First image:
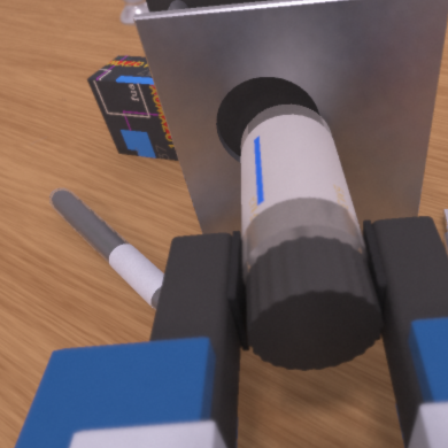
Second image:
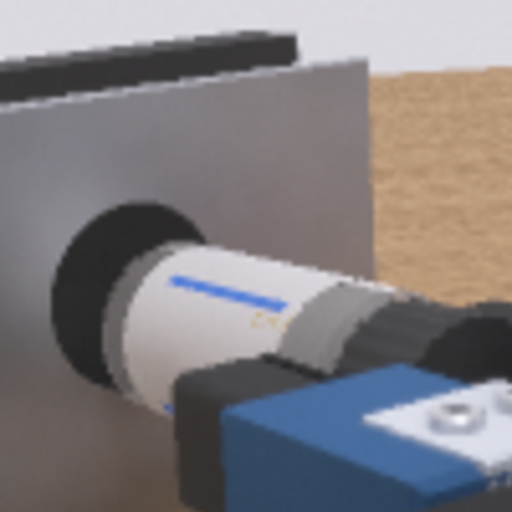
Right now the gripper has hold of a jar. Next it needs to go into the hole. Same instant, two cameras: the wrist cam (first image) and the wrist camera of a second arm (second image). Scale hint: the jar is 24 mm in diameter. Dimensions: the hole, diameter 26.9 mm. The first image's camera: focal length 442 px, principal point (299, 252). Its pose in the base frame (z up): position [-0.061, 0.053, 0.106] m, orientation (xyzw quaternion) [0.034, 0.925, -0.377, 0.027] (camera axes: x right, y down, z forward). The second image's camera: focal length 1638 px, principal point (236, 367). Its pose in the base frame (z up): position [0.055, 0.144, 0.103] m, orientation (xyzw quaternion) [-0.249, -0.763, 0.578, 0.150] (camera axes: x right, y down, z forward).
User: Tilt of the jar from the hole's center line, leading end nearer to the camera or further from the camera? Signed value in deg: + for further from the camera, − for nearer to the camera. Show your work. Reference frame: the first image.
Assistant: If it were straight, the jar would be seen about 32° from end-on
It's seen about 31° from end-on
Its tail end leans 32 - 31 = 1° nearer to the camera, so its leading end points further from the camera
Final answer: 1
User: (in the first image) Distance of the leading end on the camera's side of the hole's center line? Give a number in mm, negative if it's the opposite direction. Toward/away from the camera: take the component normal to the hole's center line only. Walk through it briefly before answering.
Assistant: The first image: leading end at (286, 143), hole at (269, 127)
The second image: leading end at (166, 325), hole at (136, 297)
Let g be the gap along the axis, d the offset away from the first image's camera, and s the offset to the right in the first image
s ≈ 4.5 mm
In the first image it looks 3.9 mm out along the axis: 0.5 g + 0.87 d - 0.03 s = 3.9
In the second image it looks 2.3 mm across the axis (down is positive): 0.93 d - 0.37 s = 2.3
Solving: g = 0.7 mm, d = 4.3 mm
Final answer: -4.3
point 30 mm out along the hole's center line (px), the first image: (268, 201)
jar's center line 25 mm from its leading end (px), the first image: (295, 202)
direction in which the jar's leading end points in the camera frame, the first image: [-0.10, -0.70, 0.71]
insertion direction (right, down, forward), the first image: [-0.04, -0.71, 0.70]
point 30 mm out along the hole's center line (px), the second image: (257, 339)
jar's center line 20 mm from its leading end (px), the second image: (252, 349)
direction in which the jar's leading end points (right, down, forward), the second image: [-0.60, -0.18, 0.78]
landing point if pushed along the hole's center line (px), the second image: (163, 324)
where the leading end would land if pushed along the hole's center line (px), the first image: (286, 142)
